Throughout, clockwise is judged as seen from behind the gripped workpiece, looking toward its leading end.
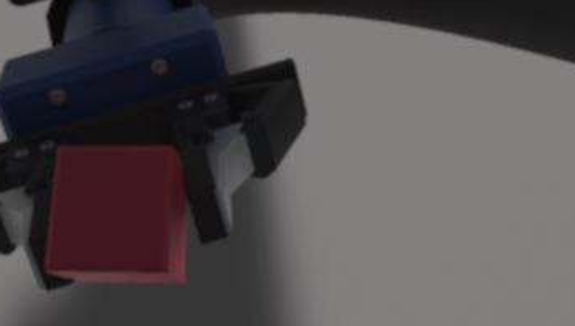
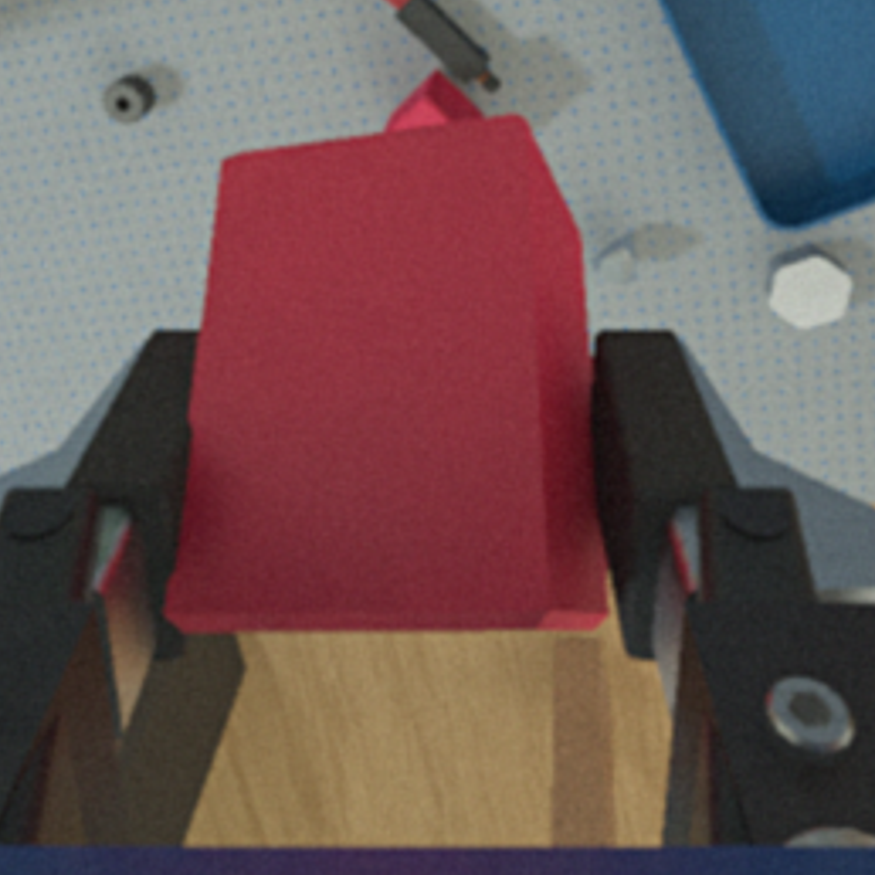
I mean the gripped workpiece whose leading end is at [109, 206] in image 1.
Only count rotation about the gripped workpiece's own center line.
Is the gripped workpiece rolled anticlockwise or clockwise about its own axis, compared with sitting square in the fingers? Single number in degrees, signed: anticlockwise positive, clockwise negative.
+16
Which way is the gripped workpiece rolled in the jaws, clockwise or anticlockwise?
Anticlockwise
